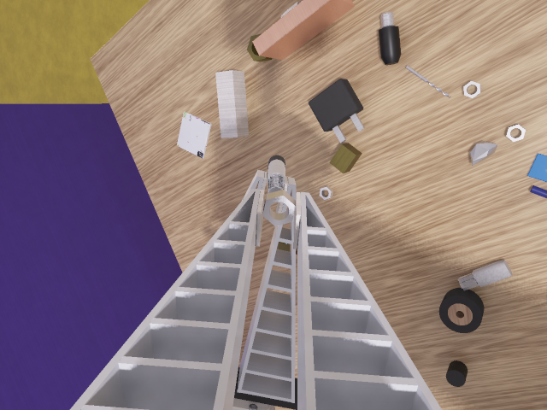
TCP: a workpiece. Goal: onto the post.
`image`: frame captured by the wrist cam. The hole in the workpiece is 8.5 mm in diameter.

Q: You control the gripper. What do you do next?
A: Tilt the workpiece's rear end 3.1° closer to the camera, pivoting on its leading end. Move the workpiece 1 mm left and 1 mm closer to the camera. Then push it straight on.
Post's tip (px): [276, 194]
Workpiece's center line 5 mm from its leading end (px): [279, 209]
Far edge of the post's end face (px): [276, 202]
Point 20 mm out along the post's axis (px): [275, 211]
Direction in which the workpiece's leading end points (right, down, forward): [0.02, -0.41, 0.91]
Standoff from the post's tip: 9 mm
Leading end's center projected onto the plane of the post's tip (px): [279, 197]
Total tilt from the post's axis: 3.1°
